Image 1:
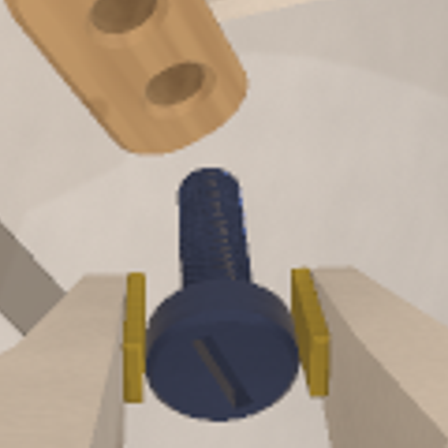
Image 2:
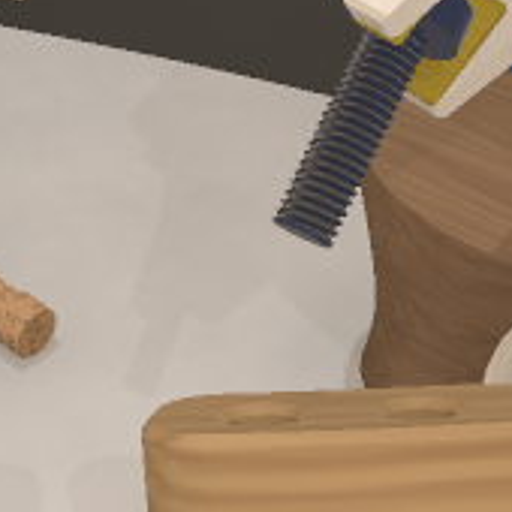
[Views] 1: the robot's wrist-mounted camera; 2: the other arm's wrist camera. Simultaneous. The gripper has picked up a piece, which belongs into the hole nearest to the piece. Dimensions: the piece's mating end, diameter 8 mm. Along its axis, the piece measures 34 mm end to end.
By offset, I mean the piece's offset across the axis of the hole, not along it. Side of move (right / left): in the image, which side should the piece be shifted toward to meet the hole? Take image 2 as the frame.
Left
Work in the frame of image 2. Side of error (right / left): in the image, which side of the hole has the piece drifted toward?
Right
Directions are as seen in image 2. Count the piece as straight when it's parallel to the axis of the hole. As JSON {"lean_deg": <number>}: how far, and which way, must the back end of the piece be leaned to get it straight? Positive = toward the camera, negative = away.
{"lean_deg": 8.3}
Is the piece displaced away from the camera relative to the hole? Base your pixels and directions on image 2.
Yes
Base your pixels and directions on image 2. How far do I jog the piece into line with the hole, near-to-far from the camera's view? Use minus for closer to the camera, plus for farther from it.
-1.5 mm
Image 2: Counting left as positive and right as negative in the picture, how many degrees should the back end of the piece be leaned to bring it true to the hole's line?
28.0°
